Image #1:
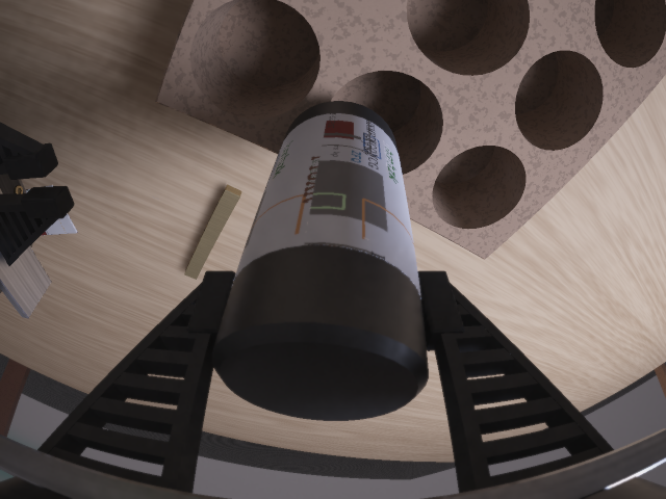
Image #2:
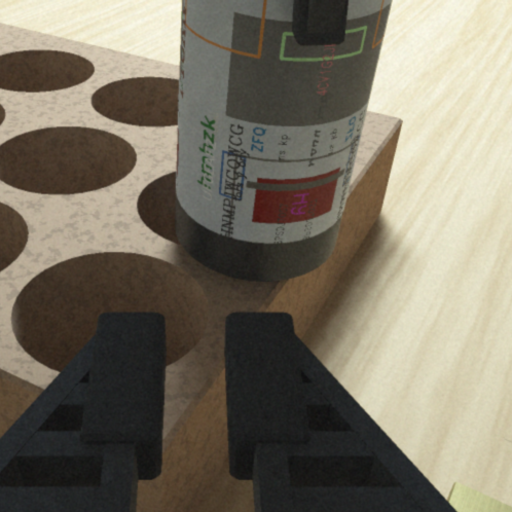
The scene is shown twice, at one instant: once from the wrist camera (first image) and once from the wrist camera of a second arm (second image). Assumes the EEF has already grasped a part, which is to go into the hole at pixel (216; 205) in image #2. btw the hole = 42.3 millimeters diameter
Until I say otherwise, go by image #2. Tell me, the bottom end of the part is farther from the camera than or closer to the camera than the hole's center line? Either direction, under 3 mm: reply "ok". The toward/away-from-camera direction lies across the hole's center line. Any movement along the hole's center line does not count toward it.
closer
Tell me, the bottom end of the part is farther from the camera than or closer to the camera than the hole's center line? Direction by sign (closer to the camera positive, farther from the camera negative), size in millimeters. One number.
14.1
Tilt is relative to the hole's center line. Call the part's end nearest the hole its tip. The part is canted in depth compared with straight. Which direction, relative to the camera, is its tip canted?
Away from the camera
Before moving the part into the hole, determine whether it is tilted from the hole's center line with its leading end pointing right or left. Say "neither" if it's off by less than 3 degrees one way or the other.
neither
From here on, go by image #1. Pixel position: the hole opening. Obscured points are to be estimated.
x=384, y=128
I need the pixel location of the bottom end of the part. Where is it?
x=340, y=151
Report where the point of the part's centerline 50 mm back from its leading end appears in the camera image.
x=331, y=250
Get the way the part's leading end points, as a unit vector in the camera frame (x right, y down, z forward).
[0.08, -0.71, 0.70]
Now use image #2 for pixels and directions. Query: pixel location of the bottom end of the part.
x=254, y=233
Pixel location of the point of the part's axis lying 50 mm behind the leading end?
x=280, y=37
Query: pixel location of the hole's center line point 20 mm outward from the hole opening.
x=220, y=136
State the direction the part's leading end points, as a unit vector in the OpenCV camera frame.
[-0.04, 0.74, 0.67]
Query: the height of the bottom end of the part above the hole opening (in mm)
1.5 mm
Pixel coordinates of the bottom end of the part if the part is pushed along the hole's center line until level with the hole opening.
x=254, y=238
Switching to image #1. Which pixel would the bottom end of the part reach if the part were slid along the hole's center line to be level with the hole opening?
x=339, y=149
